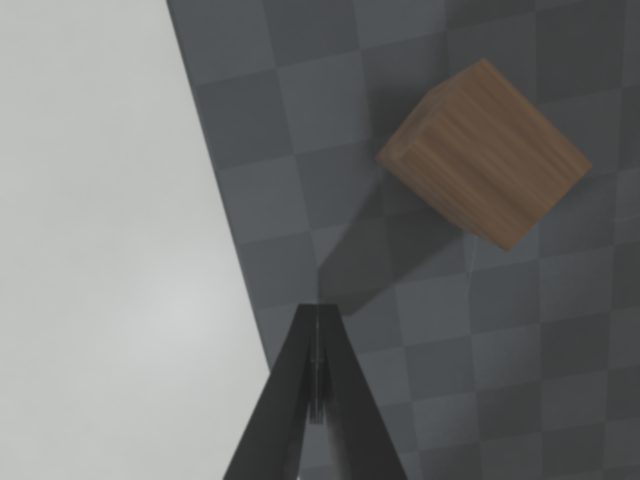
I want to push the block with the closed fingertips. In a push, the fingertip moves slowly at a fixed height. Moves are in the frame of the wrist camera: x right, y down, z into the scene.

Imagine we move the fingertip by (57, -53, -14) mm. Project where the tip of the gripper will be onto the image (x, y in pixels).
(500, 173)

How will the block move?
It slides, and turns counterclockwise by about 45° (seen from above).

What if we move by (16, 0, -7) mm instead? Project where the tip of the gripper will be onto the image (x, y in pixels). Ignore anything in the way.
(365, 335)

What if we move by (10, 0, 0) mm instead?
(344, 329)

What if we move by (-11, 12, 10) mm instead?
(288, 353)
